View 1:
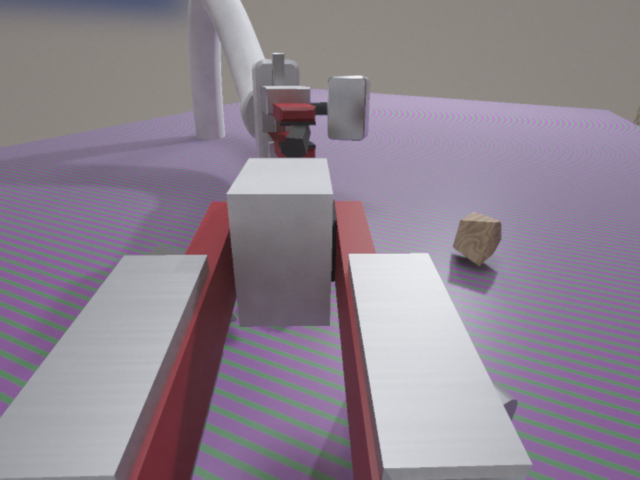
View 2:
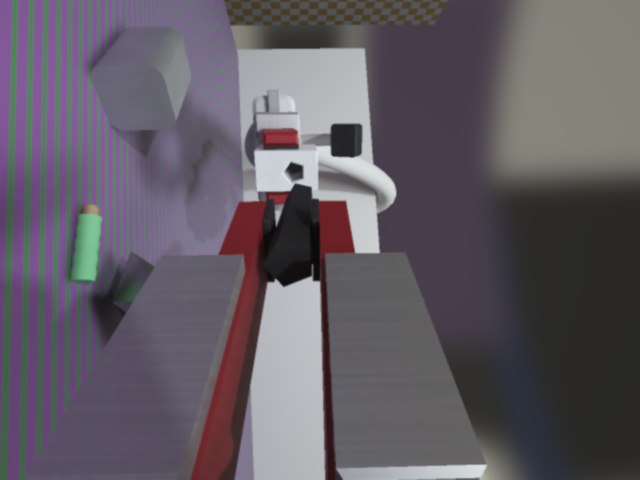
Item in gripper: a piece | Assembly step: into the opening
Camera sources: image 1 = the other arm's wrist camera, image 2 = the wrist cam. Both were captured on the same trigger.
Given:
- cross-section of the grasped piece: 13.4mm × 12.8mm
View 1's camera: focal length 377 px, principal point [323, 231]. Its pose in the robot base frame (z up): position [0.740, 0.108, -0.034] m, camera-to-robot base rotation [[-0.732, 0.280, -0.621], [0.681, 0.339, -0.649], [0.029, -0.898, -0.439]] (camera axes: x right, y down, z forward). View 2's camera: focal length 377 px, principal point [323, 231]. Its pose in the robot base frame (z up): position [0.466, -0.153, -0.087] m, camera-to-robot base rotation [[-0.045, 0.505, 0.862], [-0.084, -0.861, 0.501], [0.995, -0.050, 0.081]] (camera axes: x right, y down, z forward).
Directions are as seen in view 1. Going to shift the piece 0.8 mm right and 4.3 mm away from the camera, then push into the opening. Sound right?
No. Tilt the piece's tail end 2° left, pivoting on its leading end. Turn it 4° clockwise, as seen from its tail end. Then make that move, and guide it straight in.
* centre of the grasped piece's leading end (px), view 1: [293, 149]
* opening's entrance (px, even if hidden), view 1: [287, 200]
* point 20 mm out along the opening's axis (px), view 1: [289, 184]
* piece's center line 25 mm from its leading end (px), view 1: [296, 141]
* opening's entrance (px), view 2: [294, 172]
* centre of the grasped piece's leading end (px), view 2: [300, 196]
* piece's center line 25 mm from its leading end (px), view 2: [298, 207]
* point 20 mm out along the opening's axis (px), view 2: [293, 178]
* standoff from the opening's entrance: 67.9 mm
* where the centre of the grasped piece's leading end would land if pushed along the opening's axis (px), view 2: [300, 172]
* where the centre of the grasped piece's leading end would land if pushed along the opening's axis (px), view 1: [286, 188]
